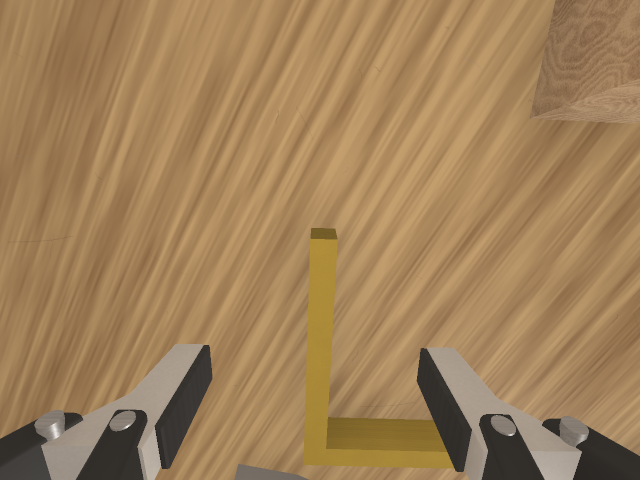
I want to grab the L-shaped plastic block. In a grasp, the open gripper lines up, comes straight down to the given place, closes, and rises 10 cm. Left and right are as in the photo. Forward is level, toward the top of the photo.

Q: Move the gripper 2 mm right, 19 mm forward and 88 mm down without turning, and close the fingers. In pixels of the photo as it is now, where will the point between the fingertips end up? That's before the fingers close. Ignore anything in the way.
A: (320, 233)

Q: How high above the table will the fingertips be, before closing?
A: 11 mm

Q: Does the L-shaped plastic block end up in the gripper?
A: Yes.
